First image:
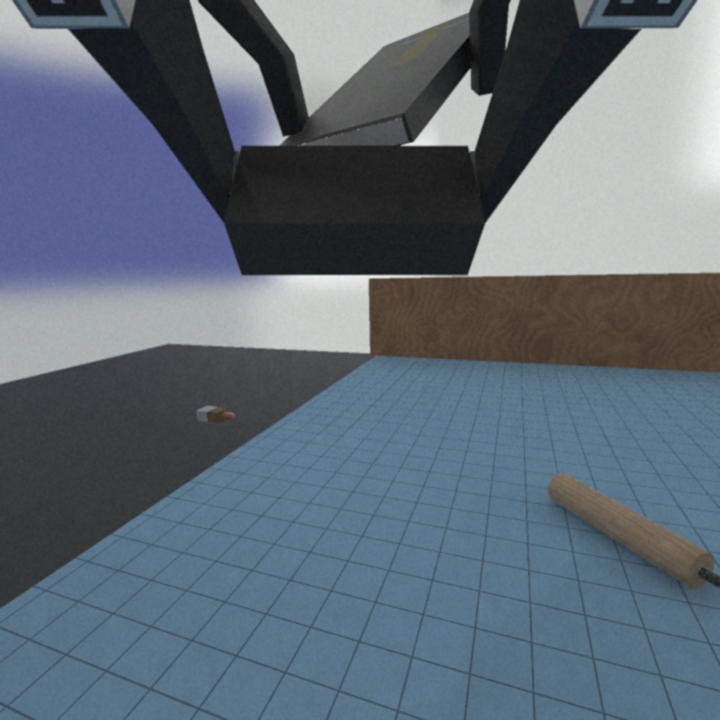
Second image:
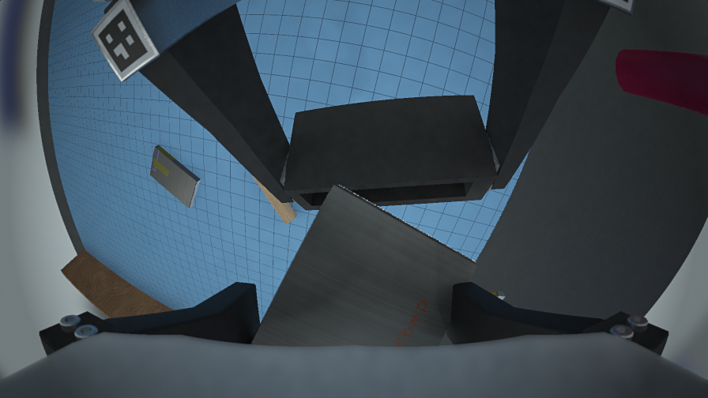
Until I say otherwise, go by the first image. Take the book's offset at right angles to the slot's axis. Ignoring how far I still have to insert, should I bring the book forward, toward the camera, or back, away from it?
I should bring it back.

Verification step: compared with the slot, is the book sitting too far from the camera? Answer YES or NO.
NO

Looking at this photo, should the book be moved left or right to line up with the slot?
It should be moved right.

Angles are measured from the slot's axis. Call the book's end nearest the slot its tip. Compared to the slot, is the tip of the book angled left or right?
Left.

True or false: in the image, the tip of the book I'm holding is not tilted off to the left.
False
